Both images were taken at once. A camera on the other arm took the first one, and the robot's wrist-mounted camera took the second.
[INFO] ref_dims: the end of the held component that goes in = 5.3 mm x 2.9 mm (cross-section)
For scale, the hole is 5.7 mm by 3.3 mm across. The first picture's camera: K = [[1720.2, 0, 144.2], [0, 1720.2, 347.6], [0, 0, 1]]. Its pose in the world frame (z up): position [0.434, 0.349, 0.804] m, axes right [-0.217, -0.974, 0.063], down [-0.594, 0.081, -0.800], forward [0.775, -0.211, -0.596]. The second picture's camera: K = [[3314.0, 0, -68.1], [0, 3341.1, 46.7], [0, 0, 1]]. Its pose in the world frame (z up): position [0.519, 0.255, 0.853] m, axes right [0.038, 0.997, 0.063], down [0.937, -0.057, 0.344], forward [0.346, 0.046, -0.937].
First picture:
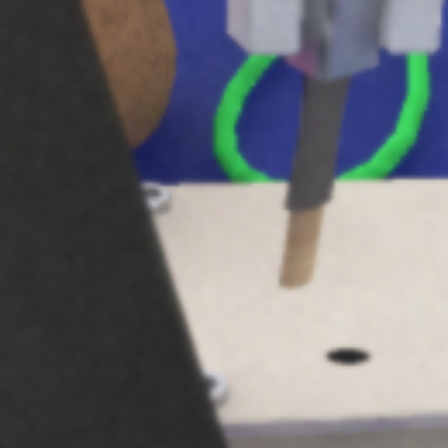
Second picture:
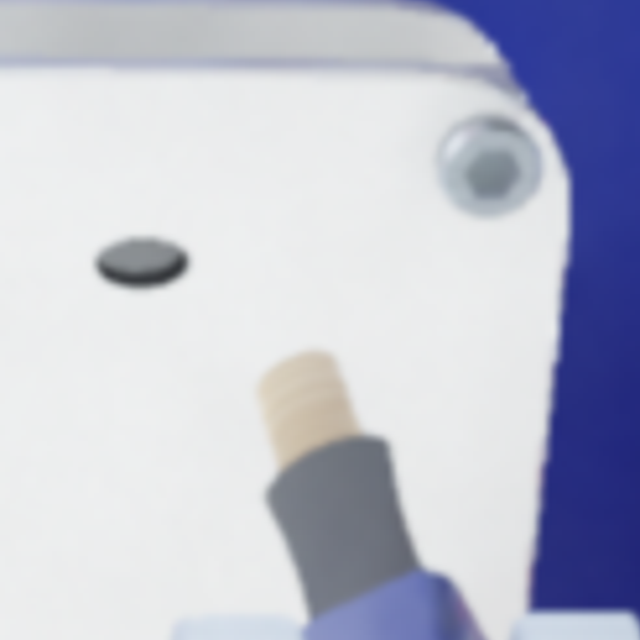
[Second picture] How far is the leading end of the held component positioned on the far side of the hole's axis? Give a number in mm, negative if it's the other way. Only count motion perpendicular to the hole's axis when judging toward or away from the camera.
+4.9
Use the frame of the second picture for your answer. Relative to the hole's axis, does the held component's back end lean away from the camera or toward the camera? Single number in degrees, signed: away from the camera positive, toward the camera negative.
+1
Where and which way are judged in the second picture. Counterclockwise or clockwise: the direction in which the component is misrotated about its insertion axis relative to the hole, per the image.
counterclockwise
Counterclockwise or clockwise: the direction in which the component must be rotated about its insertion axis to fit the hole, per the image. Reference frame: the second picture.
clockwise
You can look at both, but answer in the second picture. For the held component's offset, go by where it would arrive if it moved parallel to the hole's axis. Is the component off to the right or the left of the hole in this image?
The right
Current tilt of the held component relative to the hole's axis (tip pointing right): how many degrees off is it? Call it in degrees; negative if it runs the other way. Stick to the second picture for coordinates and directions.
+1
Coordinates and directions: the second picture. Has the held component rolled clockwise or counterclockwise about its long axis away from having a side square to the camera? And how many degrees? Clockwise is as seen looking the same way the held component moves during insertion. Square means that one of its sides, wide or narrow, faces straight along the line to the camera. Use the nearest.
counterclockwise, 10 degrees
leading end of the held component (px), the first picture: [295, 280]
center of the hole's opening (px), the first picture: [348, 356]
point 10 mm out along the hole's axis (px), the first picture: [358, 293]
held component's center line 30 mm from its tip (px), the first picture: [329, 65]
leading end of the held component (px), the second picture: [296, 375]
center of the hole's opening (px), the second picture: [142, 263]
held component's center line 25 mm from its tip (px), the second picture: [367, 600]
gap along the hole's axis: 10.6 mm
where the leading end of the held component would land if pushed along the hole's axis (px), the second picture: [267, 298]
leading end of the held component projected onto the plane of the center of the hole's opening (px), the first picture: [286, 348]
